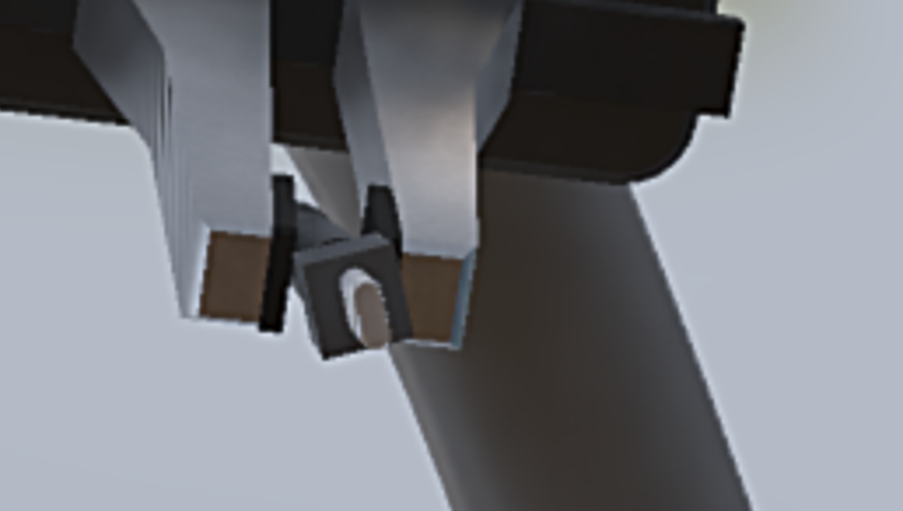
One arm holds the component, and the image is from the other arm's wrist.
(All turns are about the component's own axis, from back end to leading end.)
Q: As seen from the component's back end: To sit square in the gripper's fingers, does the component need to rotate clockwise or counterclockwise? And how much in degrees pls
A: 20° counterclockwise

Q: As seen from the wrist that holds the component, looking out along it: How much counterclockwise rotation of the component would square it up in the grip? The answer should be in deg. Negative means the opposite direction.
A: +20

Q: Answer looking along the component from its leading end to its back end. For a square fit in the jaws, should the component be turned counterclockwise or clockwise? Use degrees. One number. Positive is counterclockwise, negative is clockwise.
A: -20

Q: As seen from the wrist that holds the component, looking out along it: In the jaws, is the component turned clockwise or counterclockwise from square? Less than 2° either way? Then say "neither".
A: clockwise
